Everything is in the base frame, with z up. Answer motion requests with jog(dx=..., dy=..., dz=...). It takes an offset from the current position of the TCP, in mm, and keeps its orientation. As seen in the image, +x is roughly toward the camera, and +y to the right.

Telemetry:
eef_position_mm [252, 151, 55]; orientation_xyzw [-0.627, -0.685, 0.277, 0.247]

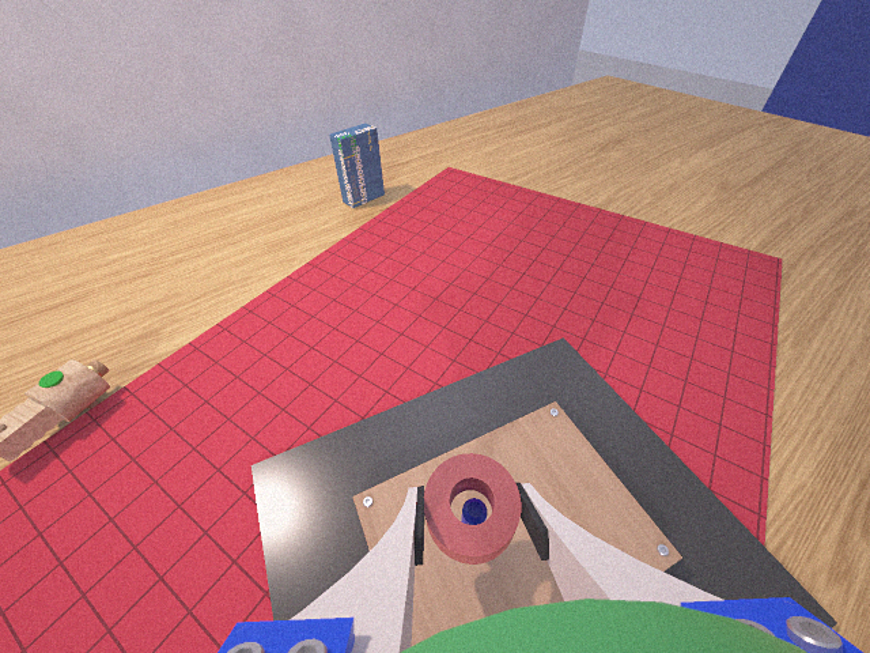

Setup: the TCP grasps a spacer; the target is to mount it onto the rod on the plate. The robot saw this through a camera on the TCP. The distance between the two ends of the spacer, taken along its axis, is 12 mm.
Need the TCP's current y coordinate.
151
